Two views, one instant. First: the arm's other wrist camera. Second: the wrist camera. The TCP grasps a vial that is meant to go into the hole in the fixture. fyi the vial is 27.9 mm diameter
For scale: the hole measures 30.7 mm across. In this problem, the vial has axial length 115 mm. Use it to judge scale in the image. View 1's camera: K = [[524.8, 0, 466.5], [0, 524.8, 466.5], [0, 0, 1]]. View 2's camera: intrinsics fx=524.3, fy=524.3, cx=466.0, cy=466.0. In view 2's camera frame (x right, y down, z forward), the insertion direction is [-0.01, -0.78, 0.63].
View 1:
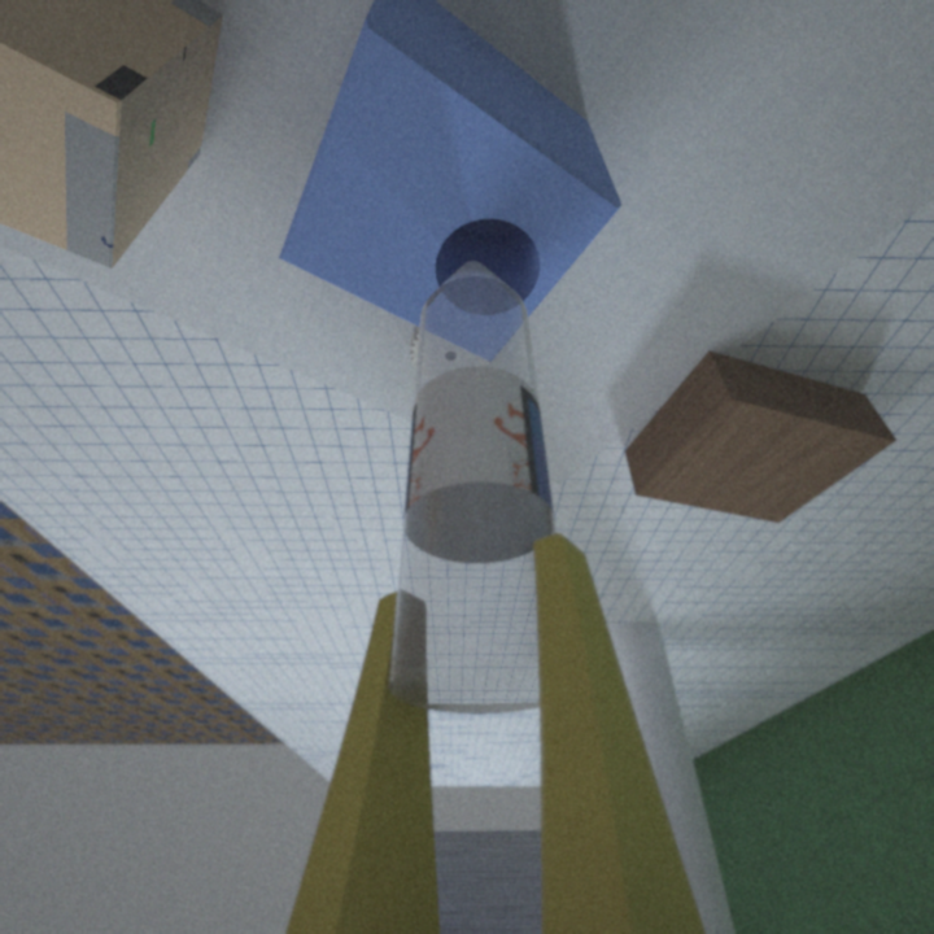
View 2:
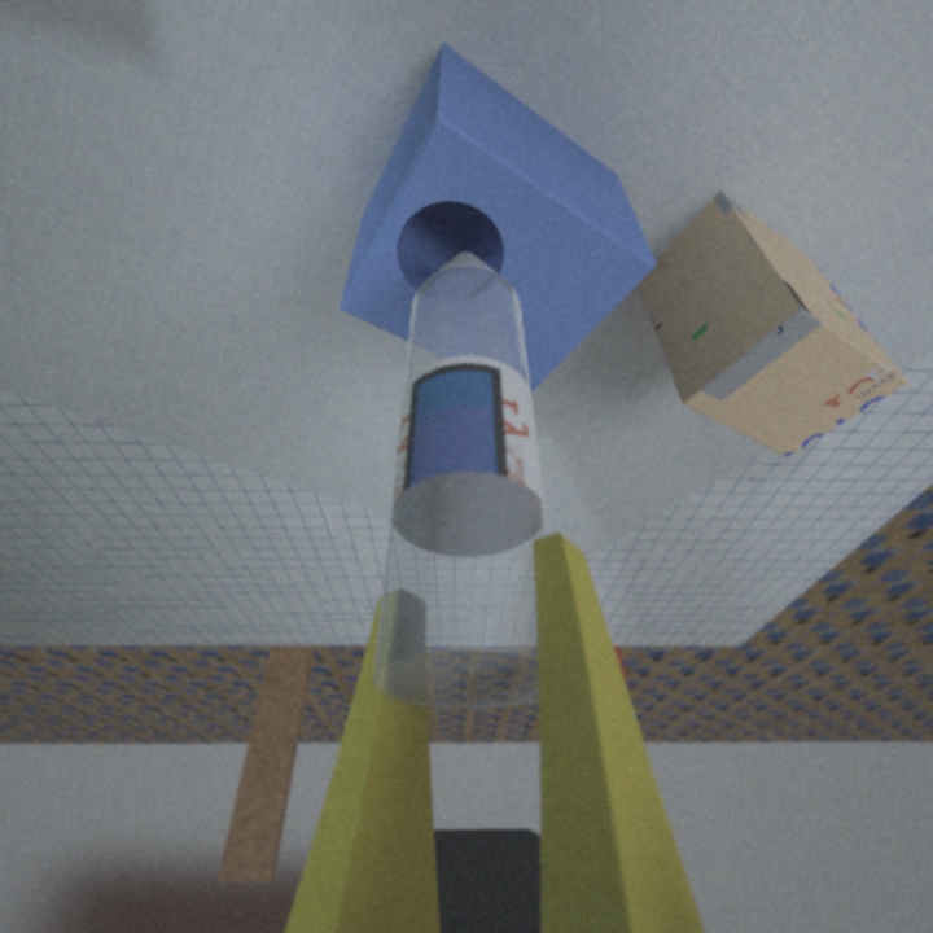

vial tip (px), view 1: (472, 272)
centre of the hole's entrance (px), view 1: (487, 270)
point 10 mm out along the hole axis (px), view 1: (488, 290)
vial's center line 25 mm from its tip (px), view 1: (474, 325)
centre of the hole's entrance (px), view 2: (450, 255)
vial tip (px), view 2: (465, 263)
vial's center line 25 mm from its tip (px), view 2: (466, 316)
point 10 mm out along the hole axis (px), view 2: (450, 274)
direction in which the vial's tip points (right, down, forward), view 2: [-0.01, -0.78, 0.63]
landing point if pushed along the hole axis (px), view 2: (465, 258)
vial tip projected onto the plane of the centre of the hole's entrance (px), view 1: (472, 267)
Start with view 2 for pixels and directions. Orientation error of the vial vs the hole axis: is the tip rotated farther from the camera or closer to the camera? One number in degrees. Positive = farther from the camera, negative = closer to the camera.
0
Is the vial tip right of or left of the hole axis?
right
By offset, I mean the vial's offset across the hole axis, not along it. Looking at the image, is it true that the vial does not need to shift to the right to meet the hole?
Yes
